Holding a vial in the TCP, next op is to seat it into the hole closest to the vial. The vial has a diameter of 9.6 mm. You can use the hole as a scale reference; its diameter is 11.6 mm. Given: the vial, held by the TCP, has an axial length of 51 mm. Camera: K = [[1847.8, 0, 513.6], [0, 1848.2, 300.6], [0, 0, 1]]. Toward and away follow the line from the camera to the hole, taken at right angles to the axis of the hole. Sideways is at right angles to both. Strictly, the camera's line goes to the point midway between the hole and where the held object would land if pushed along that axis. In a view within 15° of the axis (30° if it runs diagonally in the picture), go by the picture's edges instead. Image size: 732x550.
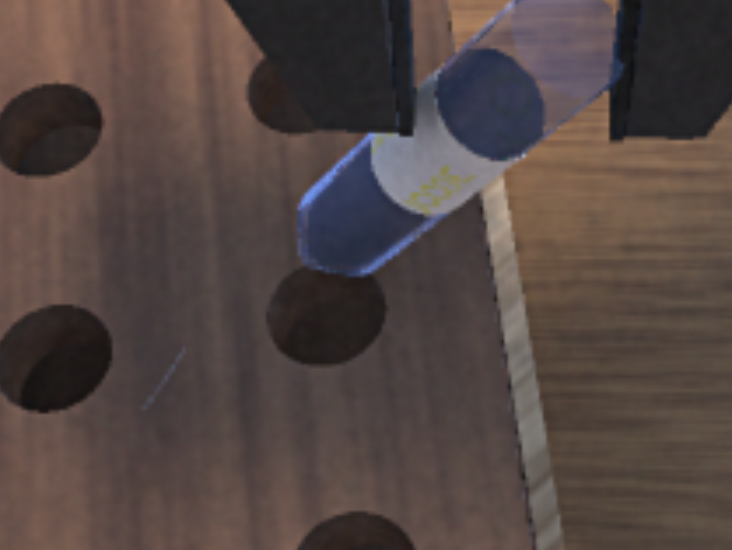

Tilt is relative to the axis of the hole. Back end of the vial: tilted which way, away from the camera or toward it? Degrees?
Toward the camera, 20.6°
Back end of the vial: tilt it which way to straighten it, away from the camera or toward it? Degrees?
Away from the camera, 20.6°
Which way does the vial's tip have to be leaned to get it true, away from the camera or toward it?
Toward
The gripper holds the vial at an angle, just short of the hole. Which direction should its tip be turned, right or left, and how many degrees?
Right, 26.8 degrees
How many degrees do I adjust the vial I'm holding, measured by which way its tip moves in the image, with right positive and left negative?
26.8°
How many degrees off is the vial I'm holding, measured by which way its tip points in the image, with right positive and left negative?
-26.8°
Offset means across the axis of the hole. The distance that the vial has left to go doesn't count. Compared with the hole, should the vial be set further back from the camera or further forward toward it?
Further forward
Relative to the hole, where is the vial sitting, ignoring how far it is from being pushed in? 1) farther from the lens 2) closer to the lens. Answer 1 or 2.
1
